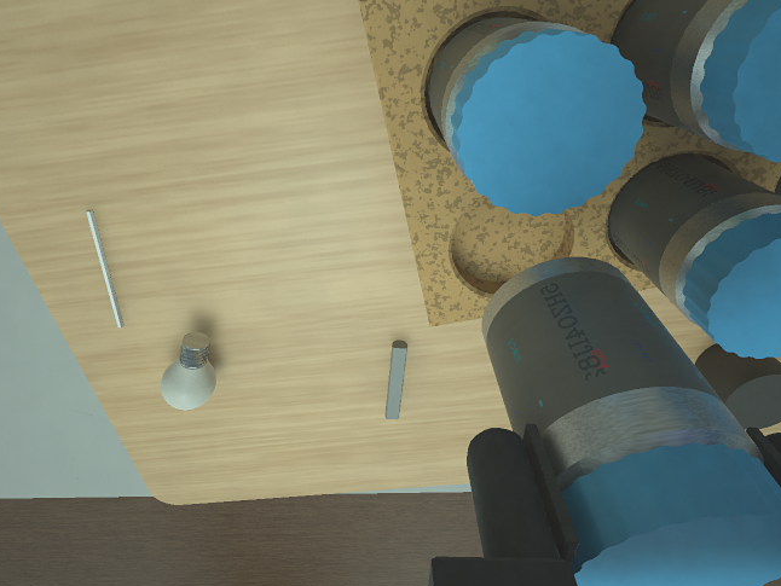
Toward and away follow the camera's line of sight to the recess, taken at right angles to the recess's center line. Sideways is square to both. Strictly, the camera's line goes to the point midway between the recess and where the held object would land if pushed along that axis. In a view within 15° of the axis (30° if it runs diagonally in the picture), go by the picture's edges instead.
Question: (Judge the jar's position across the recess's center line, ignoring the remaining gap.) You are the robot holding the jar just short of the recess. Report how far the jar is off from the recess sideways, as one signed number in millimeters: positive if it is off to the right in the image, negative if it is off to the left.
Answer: +1.4 mm

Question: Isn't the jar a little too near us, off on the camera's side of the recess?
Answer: Yes

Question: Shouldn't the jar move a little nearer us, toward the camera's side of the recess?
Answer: No

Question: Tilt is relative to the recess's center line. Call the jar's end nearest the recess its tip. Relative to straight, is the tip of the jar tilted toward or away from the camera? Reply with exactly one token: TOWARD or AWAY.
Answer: TOWARD

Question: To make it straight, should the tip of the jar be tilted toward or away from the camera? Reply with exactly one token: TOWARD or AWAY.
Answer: AWAY

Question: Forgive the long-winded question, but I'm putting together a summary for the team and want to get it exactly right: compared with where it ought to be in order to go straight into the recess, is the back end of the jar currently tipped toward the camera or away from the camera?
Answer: Away
